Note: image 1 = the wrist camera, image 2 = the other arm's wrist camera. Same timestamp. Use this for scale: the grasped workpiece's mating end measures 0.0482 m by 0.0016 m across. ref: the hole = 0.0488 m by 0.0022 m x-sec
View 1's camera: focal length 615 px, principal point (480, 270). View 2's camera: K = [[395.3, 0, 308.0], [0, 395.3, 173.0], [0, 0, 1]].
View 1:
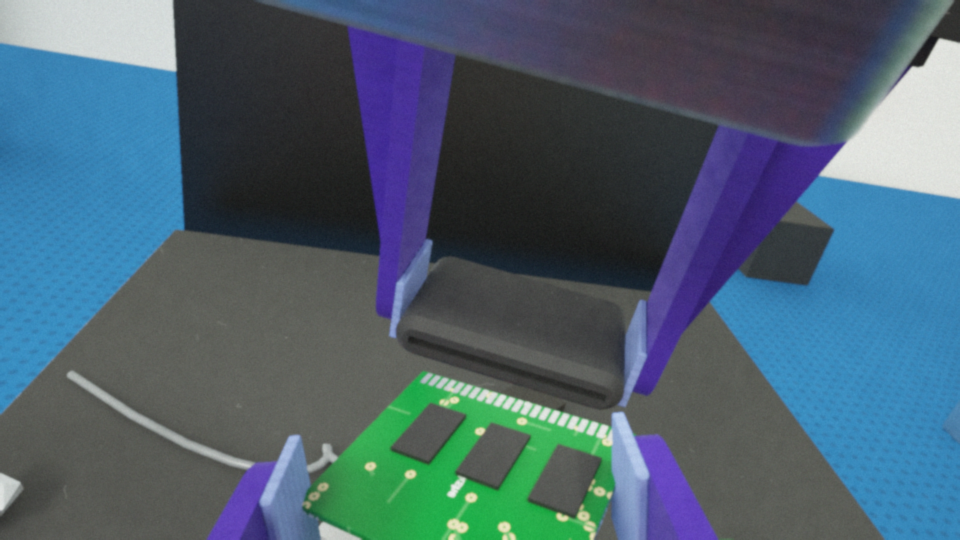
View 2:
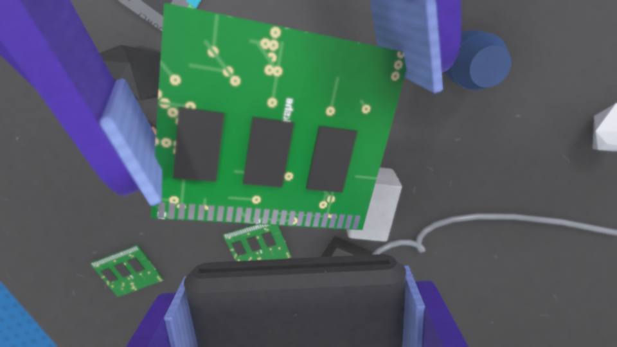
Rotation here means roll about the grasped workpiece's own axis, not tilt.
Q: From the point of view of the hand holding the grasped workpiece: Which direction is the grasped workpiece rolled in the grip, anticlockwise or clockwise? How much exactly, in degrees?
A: 3 degrees clockwise

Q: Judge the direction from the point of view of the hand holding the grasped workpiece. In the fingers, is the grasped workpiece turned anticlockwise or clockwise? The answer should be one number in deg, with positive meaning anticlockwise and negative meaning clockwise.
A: -3

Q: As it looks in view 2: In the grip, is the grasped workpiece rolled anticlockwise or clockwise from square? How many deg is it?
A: 3 degrees clockwise

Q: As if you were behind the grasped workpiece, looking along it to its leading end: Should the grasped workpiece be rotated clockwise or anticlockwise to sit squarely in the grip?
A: anticlockwise
